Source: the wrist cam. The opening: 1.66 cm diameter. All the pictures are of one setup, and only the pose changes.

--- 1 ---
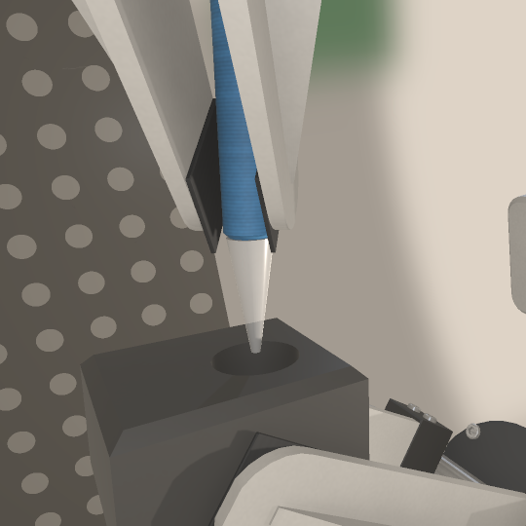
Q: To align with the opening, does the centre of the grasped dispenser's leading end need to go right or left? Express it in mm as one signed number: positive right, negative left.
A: 0.0
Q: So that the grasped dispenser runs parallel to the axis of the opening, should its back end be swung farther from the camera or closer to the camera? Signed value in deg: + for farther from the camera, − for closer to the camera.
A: 0

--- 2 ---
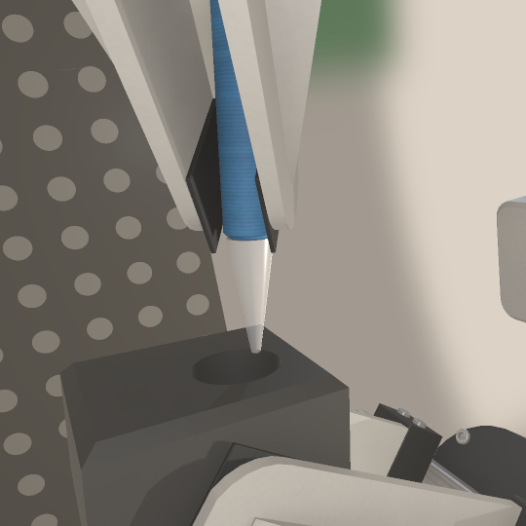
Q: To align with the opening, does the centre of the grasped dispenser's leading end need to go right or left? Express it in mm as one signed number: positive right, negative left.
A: -3.7
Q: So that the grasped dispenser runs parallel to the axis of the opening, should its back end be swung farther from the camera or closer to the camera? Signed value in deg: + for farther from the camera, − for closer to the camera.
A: 0
